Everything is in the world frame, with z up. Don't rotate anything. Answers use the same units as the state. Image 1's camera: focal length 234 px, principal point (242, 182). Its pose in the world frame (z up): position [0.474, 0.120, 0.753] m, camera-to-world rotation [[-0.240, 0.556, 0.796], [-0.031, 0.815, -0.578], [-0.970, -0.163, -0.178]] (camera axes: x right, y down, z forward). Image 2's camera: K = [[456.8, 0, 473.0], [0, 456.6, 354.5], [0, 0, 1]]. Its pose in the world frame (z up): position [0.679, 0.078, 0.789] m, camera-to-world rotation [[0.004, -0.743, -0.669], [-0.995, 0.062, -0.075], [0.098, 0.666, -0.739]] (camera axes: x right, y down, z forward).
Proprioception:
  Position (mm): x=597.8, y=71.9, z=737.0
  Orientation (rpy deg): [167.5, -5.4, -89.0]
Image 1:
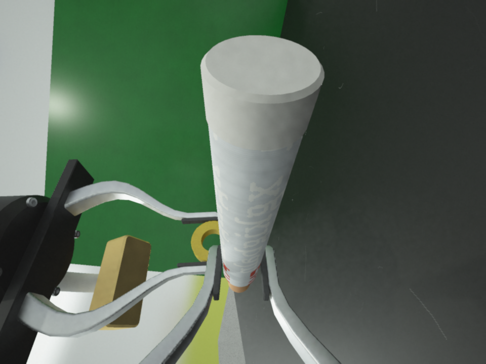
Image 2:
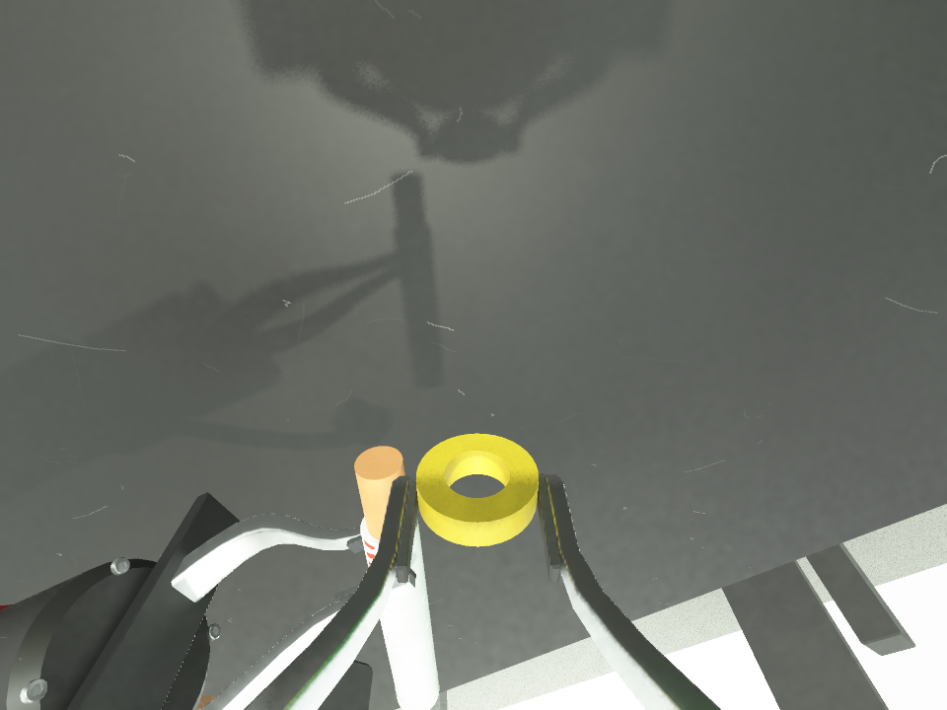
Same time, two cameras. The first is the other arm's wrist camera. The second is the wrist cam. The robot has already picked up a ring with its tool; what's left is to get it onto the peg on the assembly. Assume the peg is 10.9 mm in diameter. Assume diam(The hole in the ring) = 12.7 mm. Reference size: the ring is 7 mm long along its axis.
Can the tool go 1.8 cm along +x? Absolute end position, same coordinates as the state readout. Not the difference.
x=615.8, y=71.9, z=737.0
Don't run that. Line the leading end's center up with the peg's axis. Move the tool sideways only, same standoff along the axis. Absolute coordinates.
x=594.6, y=92.9, z=722.1
